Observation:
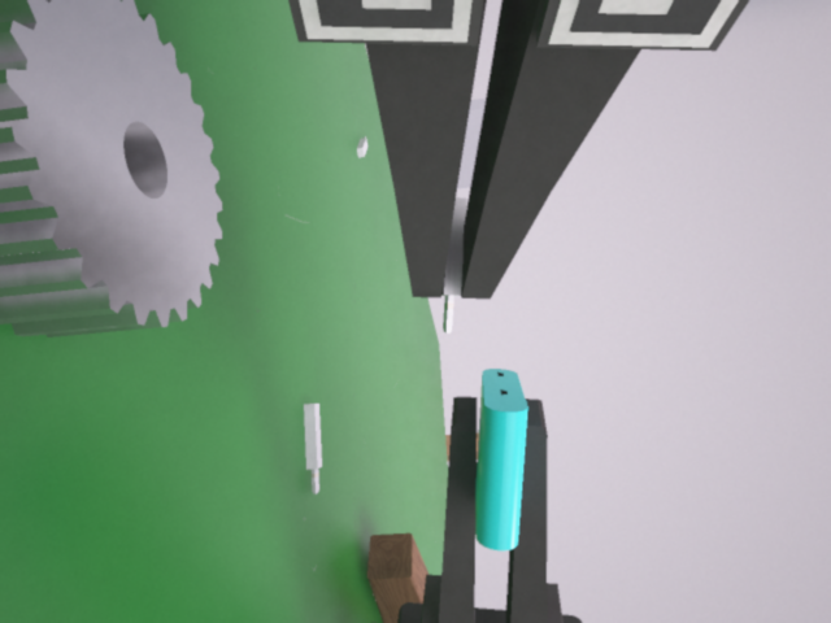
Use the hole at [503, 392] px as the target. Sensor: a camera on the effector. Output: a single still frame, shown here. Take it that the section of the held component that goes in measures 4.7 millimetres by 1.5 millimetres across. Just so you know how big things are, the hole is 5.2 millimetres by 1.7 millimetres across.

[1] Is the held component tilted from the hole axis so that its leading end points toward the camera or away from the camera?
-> toward

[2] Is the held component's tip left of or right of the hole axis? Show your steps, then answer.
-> Leading end at [447, 332], hole at [503, 392]
Gap along the axis ≈ 16.1 mm
Pushed straight in, it lands at [444, 398]
Its miss has a component of 59.4 px left
Scale that way ≈ 4.06 px/mm
Offset = 59.4 / 4.06 = 14.6 mm
Answer: left

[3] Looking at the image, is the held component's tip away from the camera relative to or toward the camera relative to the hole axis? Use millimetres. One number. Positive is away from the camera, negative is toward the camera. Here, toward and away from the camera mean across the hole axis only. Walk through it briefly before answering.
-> Leading end at [447, 332], hole at [503, 392]
Gap along the axis ≈ 16.1 mm
Pushed straight in, it lands at [444, 398]
Its miss has a component of 10.4 px toward the camera
Scale that way ≈ 1.19 px/mm
Offset = 10.4 / 1.19 = 8.7 mm
Answer: -8.7

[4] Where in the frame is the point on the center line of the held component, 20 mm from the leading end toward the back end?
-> [452, 249]

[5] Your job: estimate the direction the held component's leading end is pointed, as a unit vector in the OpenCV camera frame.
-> [-0.07, 1.00, -0.03]

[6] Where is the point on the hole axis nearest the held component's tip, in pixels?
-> [508, 330]

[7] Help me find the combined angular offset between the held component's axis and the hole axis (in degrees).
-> 11
